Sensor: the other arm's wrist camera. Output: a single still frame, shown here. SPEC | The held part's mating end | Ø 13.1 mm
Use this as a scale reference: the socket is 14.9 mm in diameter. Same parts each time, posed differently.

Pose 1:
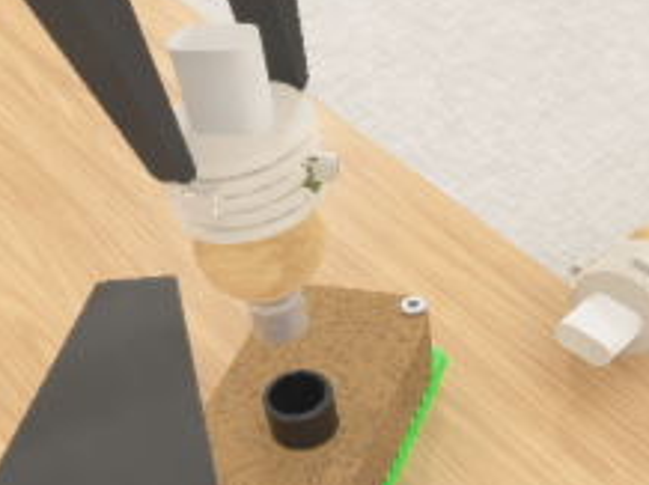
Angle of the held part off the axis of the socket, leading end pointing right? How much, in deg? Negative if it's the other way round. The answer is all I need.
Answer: 0
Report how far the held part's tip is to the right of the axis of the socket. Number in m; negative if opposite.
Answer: 0.0000
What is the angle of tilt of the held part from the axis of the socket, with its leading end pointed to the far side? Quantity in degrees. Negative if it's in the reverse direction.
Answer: 0

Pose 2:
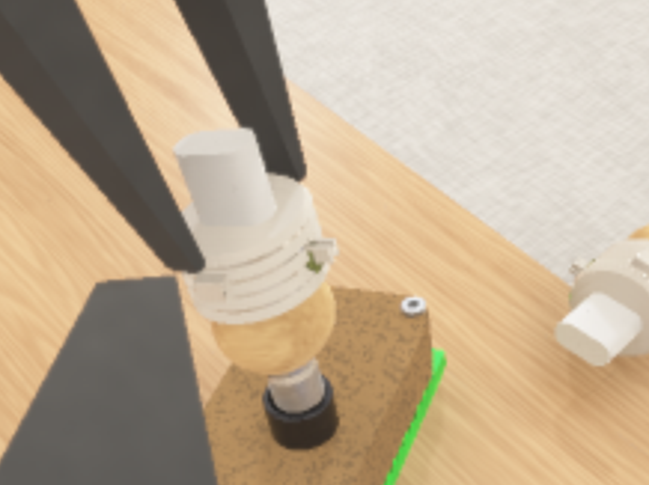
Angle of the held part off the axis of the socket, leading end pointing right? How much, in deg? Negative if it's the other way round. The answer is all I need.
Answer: 4
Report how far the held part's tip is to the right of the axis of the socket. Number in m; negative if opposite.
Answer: 0.0006
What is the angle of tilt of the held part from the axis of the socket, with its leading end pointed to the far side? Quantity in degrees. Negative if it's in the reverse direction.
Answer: -4
